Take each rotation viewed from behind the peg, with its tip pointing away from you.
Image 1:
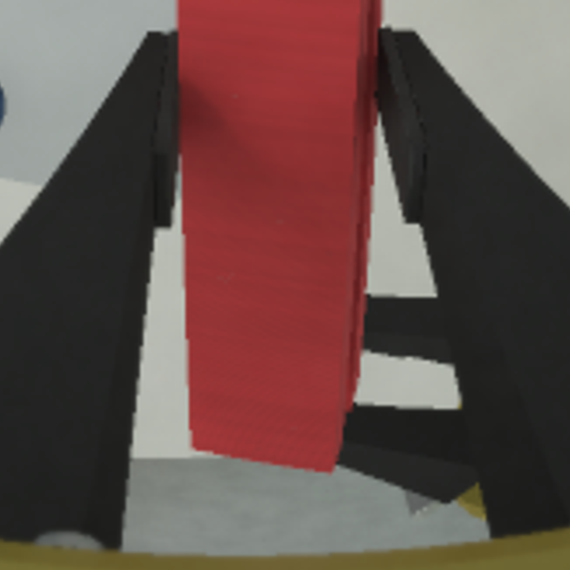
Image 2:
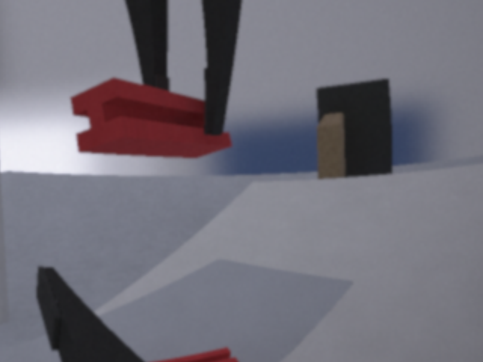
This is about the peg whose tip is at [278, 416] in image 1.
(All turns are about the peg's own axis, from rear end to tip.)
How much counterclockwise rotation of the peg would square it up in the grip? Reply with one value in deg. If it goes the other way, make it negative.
+15.2

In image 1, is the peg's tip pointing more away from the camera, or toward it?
Away
